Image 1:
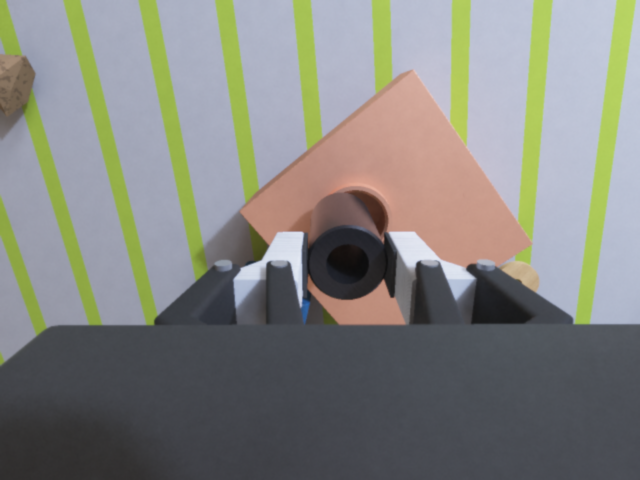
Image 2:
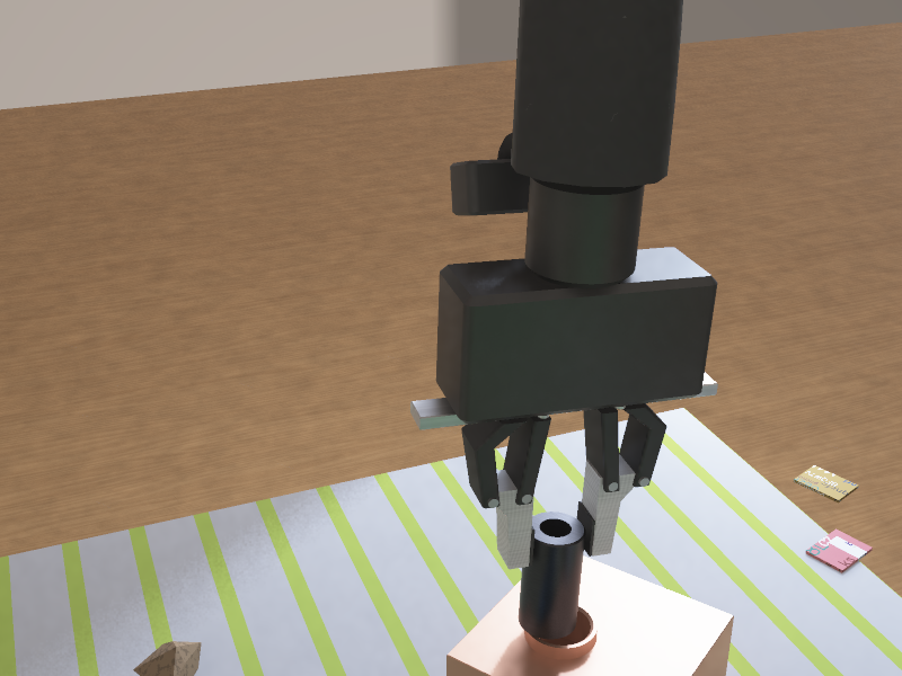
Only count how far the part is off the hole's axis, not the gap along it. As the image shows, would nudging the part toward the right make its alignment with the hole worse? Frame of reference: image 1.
No
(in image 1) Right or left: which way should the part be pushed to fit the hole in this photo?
It should be pushed to the right.
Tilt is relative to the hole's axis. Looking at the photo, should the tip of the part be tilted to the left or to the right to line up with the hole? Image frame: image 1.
To the right.
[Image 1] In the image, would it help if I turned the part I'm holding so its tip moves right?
Yes
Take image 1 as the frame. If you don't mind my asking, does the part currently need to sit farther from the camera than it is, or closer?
farther
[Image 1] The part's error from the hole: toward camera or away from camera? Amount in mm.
Toward camera, 1.4 mm.
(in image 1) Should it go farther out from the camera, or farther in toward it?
Farther out from the camera, 1.4 mm.
